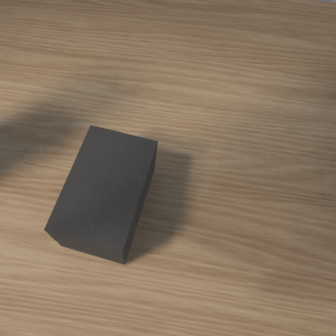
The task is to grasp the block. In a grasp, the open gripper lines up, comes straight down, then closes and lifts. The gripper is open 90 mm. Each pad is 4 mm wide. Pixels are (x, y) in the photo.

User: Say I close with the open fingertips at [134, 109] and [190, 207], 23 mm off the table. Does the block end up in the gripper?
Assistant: No.
